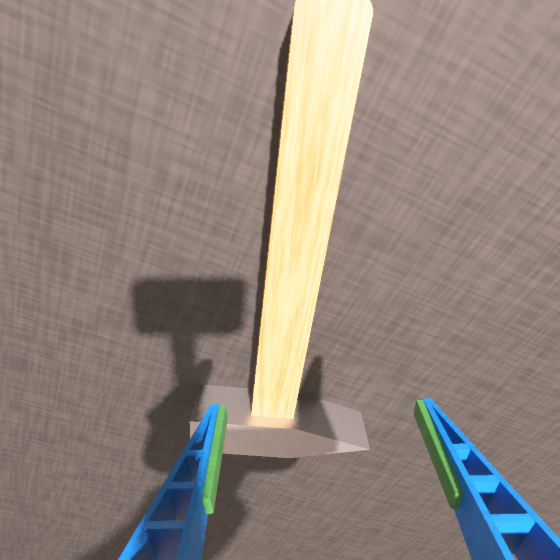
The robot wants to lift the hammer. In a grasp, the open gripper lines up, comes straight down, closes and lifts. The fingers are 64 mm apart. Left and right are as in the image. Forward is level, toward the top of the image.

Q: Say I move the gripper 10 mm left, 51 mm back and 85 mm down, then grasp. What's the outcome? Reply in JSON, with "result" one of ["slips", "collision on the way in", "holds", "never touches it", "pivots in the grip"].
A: {"result": "pivots in the grip"}

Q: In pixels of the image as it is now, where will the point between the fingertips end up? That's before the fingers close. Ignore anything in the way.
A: (286, 352)

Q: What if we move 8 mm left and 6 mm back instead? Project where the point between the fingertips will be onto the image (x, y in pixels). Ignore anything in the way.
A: (296, 419)

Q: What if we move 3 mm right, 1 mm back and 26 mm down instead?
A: (321, 359)

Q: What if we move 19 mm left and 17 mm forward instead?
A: (264, 372)

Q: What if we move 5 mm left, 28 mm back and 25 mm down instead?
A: (298, 404)
